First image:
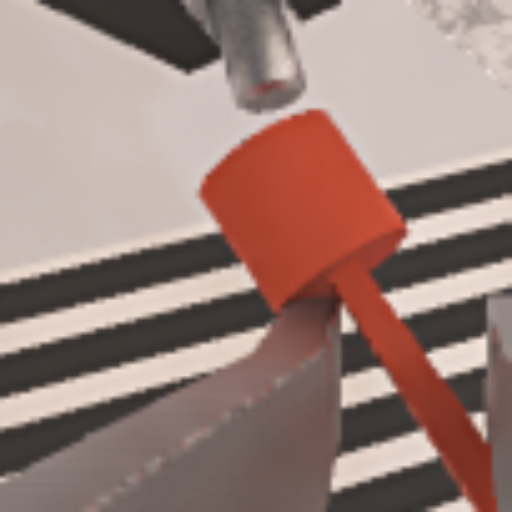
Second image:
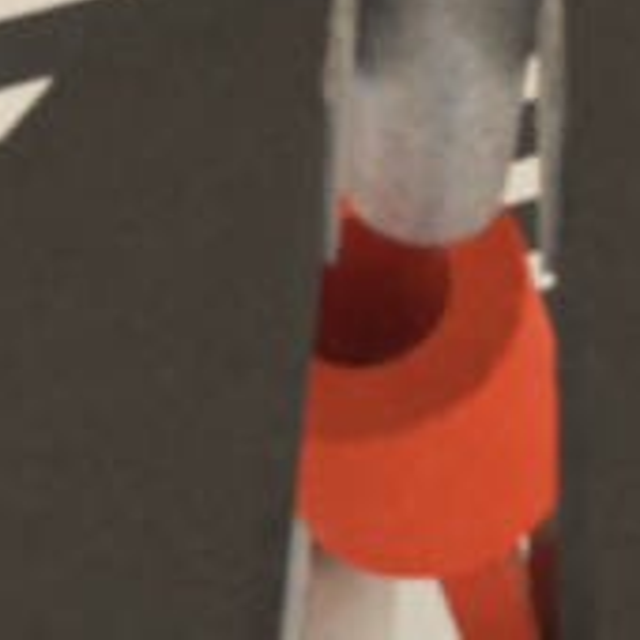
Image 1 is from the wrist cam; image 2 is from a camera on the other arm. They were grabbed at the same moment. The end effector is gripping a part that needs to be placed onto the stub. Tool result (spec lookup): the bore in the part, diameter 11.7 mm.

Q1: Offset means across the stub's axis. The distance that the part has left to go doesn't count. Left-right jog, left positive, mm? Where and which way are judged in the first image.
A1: -3.5 mm

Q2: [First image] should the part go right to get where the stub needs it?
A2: yes

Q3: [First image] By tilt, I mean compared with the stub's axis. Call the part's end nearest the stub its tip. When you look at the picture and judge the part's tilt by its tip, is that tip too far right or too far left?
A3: The tip is too far left.

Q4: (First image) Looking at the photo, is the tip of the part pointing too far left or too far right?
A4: It's pointing too far left.

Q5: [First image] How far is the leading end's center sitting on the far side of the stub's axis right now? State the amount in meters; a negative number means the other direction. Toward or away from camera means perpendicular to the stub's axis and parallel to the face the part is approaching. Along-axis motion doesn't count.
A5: -0.0019

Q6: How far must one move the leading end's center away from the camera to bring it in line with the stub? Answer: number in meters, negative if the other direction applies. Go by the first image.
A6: 0.0019
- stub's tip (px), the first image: [273, 100]
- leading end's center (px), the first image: [264, 155]
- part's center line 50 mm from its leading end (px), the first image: [463, 451]
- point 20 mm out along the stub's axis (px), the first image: [311, 227]
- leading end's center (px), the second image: [365, 288]
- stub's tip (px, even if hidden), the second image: [422, 184]
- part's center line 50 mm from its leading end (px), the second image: [494, 600]
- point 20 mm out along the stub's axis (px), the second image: [398, 353]
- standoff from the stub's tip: 0.0083 m
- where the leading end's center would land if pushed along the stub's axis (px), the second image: [374, 214]
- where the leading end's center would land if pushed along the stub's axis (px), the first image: [248, 103]

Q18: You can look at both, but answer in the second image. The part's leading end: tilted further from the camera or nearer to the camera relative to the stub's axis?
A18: nearer

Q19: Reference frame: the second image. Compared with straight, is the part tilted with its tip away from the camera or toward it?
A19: It's tilted with its tip toward the camera.
